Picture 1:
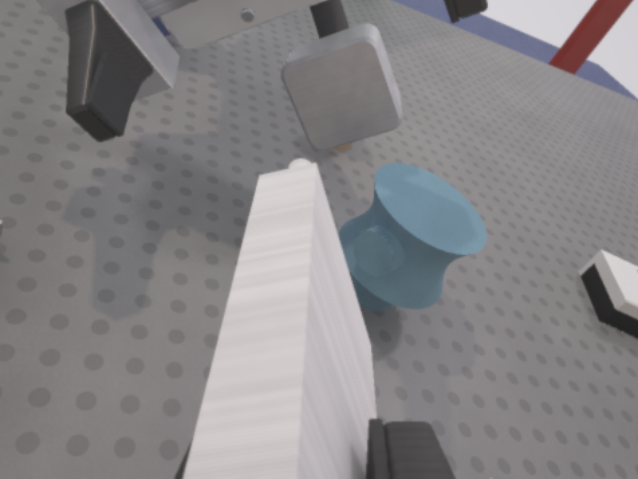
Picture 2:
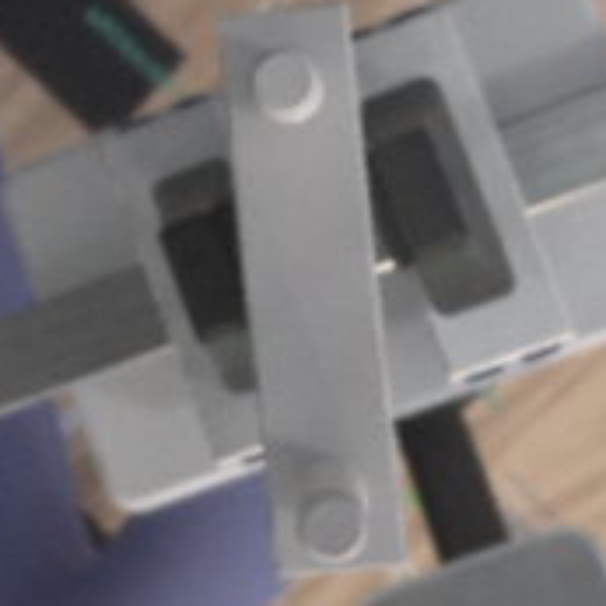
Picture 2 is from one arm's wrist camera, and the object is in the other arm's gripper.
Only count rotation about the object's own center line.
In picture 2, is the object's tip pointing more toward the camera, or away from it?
toward
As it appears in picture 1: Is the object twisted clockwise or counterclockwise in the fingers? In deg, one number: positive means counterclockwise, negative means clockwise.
+15.0
